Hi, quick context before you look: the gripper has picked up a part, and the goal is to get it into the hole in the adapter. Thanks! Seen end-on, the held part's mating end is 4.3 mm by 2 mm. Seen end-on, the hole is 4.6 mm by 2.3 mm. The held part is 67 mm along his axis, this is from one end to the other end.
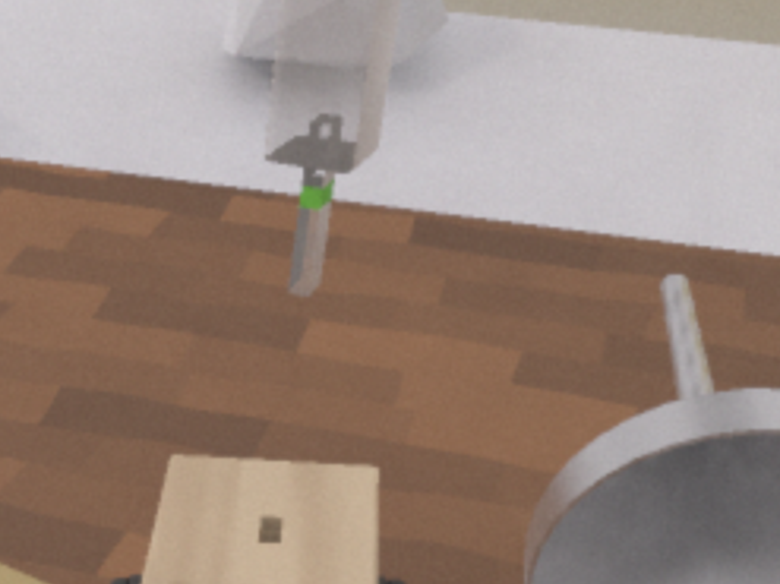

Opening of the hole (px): [270, 529]
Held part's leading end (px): [304, 289]
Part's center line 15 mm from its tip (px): [325, 129]
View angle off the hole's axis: 54°
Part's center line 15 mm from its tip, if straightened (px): [313, 134]
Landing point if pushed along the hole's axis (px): [292, 481]
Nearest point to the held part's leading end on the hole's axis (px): [280, 332]
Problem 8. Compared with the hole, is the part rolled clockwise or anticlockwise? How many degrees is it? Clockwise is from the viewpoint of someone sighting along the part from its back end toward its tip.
Can't tell exactly from this view: somewhere between 27° clockwise and 4° anticlockwise. A closer look or another angle would help.
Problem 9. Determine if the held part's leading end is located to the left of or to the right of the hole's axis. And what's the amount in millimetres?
2.0 mm right
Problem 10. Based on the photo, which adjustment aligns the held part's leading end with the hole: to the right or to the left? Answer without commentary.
Left
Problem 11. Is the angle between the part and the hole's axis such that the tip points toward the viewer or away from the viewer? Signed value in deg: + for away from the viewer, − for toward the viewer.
-7
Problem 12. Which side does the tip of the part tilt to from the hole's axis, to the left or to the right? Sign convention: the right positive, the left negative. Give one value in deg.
-4
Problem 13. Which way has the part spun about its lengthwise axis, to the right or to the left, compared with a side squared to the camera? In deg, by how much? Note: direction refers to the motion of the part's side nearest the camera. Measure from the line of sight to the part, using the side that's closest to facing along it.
Can't tell exactly from this view: probably between 28° left and 3° right. I'd look again from closer, or from another side.
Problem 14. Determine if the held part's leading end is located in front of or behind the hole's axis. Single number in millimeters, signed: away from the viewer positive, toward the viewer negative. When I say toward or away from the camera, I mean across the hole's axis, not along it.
+8.9
